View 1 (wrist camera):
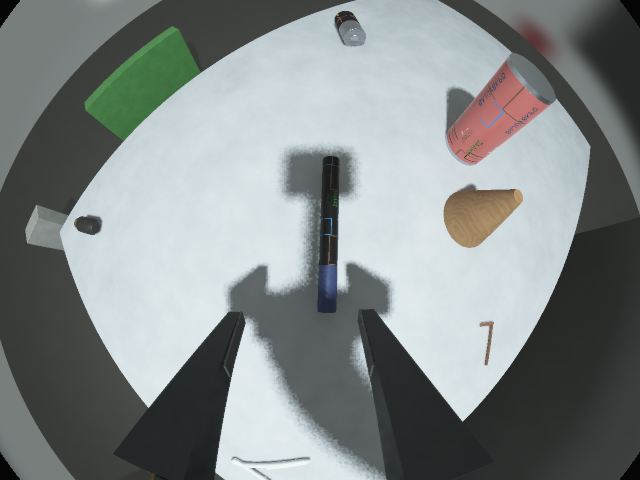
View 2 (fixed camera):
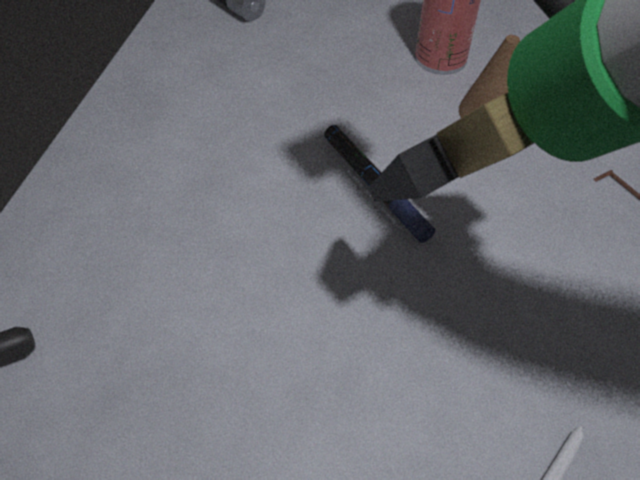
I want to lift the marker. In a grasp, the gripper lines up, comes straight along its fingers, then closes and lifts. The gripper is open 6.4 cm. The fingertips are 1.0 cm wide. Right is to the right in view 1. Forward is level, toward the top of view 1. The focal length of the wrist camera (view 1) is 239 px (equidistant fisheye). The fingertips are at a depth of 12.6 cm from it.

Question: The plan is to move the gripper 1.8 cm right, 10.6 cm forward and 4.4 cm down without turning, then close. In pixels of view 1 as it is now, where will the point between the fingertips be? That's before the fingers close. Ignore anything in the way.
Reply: [327, 171]

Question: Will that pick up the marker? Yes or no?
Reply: No

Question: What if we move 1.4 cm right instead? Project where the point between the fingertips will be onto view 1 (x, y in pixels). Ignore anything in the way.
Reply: [325, 317]

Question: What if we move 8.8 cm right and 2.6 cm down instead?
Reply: [429, 305]
